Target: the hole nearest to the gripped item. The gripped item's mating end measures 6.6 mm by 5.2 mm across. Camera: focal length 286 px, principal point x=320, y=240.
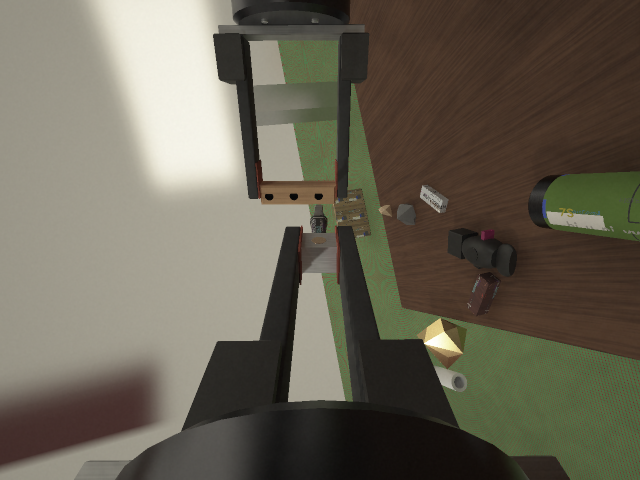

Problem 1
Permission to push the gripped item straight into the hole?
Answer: Yes. It's lined up and straight, so slide it straight in.
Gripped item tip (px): x=318, y=206
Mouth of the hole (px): x=318, y=196
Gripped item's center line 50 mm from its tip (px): x=318, y=233

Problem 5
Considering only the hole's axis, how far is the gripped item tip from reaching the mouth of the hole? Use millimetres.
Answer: Hard to tell at this size: probably 10 to 37 mm. A closer look would help.
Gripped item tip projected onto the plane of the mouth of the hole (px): x=318, y=196
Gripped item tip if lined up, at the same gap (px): x=318, y=206
